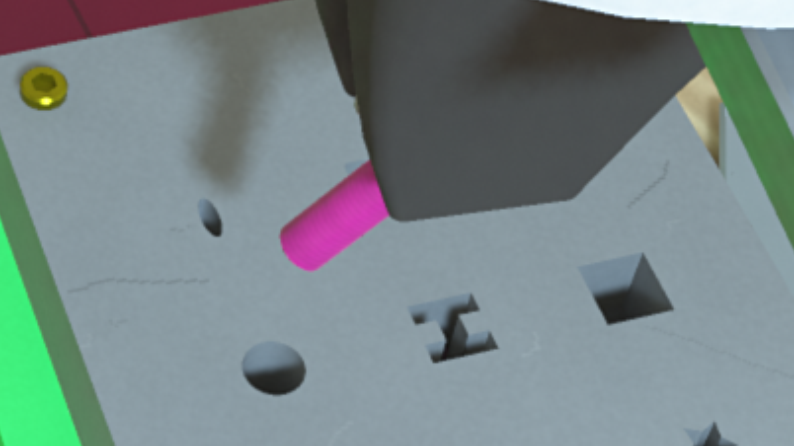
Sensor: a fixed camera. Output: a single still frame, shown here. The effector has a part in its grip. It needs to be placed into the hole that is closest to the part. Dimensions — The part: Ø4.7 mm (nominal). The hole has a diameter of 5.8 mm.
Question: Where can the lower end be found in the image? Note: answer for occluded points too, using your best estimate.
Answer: [298, 249]
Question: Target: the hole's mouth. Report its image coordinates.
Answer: [273, 368]
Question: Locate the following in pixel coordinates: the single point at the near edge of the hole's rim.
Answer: [268, 394]
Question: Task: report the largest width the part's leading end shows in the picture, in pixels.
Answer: 55 px
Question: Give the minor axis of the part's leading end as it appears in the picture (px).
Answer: 33 px
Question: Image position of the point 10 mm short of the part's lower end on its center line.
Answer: [375, 190]
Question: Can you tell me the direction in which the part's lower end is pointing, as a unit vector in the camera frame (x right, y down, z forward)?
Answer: [-0.56, 0.53, 0.64]
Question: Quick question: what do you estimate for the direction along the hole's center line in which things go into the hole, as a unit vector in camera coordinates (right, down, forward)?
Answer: [-0.04, 0.65, 0.76]
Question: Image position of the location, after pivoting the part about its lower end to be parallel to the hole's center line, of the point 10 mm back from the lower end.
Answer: [314, 177]
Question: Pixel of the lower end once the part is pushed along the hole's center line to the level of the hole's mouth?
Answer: [274, 359]
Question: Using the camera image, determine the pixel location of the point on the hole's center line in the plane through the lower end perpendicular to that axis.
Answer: [298, 258]
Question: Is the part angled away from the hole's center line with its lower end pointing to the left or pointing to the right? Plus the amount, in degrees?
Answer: Left, 31°
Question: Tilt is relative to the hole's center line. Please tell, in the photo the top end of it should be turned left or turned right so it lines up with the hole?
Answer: left
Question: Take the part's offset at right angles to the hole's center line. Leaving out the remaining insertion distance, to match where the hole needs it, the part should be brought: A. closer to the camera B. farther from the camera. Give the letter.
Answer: A
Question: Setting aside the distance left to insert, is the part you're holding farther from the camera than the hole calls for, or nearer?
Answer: Farther
